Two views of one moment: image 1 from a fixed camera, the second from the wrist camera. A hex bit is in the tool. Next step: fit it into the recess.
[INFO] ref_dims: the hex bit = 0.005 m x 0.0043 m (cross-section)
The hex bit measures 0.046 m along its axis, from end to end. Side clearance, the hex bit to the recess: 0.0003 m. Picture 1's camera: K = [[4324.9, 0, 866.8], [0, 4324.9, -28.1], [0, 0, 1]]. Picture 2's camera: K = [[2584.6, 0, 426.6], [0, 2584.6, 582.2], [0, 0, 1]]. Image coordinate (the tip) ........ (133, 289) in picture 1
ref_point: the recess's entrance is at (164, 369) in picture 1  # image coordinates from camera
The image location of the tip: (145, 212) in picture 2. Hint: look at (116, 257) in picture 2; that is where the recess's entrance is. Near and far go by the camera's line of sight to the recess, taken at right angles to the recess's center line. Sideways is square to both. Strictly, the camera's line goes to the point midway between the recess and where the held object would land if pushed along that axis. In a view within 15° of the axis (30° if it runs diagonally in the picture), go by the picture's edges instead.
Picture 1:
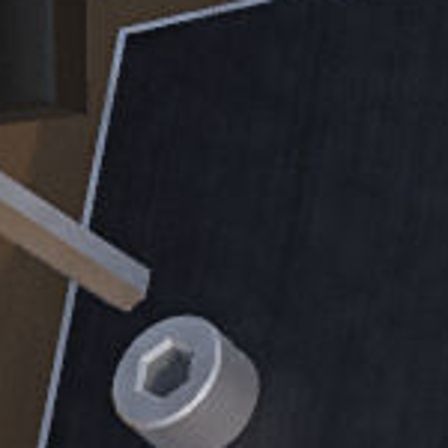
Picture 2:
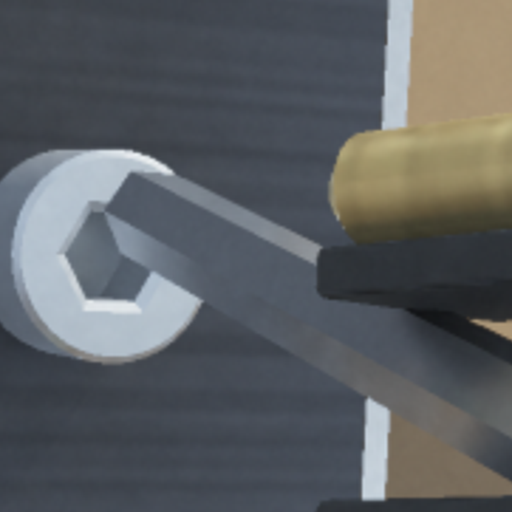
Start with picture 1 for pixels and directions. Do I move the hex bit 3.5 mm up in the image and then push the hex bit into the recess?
No. That move goes the wrong way. Swing the hex bit's rear end 7 degrees up in the image and 7 degrees closer to the camera, pivoting on its tip. Shift the hex bit 3.5 mm down in the image. Then guide it straight in.

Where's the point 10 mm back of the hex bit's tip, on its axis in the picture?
(57, 240)

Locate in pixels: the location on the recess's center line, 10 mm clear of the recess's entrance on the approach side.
(105, 317)

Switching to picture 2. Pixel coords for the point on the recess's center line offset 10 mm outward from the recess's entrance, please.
(186, 264)

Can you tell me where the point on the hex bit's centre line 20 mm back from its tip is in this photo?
(307, 299)

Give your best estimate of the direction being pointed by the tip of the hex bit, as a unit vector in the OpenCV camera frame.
[-0.46, -0.32, 0.83]

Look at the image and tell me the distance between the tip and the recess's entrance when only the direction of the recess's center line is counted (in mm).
10.0

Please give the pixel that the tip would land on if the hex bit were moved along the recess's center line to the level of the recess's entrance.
(77, 208)

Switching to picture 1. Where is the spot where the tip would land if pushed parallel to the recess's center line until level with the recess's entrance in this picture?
(191, 342)
